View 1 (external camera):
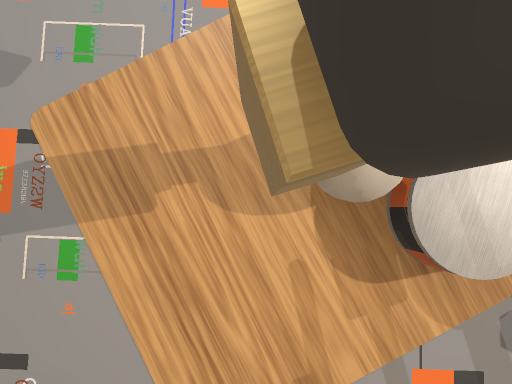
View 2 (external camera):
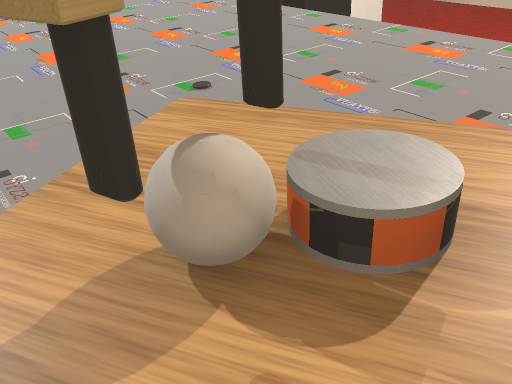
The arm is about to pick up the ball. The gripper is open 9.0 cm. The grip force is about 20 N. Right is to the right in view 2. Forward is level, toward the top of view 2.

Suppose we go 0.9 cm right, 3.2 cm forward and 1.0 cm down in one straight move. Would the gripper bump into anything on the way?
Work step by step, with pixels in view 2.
Path of the gripper's tip: [202, 140] to [228, 131]
Height above the table: 5.8 cm to 4.9 cm
After 2.5 cm, a finger hits the ball at [171, 172].
Answer: Yes
